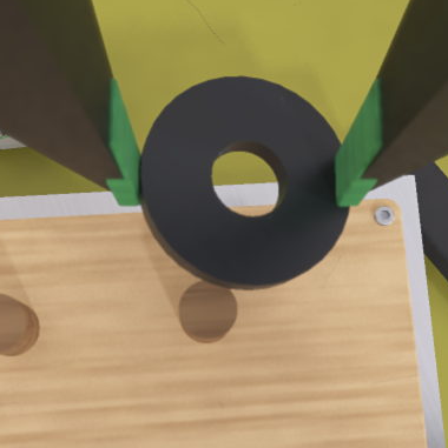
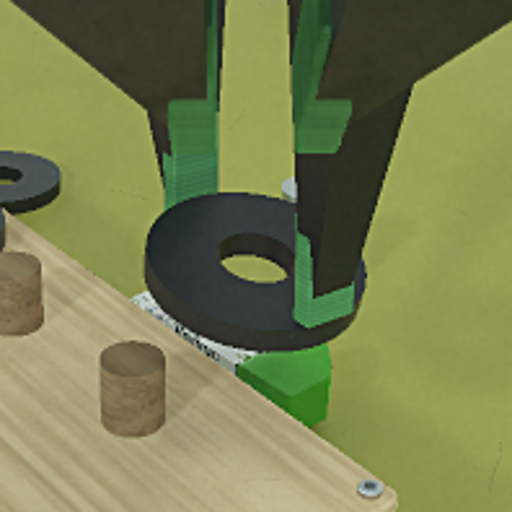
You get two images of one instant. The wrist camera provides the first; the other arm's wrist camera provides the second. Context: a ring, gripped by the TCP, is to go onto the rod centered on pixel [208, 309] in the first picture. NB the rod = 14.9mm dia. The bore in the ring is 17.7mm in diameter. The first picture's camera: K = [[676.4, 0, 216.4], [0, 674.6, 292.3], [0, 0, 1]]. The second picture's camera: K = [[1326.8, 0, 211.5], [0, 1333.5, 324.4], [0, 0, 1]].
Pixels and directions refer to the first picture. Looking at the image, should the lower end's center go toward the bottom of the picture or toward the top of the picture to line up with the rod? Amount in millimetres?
26.9 mm down
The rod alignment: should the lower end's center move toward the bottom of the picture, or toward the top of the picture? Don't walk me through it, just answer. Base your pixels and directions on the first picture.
down
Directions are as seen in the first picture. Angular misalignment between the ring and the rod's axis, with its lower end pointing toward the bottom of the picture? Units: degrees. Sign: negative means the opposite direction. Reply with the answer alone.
1
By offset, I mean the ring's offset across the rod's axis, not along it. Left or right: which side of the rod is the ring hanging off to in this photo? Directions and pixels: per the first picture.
right
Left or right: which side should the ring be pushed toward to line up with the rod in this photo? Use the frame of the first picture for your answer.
left
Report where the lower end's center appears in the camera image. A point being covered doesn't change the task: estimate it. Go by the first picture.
(242, 187)
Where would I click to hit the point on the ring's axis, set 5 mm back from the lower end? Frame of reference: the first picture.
(248, 180)
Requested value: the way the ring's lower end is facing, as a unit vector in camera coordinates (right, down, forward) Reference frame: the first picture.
[-0.23, 0.17, 0.96]
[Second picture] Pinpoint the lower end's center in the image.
(252, 279)
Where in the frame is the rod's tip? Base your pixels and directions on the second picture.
(132, 358)
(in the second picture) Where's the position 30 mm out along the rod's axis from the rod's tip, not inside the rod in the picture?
(130, 239)
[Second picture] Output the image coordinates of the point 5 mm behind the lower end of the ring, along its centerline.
(256, 262)
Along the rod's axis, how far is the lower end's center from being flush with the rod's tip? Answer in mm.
15.7 mm
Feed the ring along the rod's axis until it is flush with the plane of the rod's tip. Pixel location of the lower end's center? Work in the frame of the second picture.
(249, 339)
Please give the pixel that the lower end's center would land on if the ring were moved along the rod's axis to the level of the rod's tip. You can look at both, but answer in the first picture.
(237, 205)
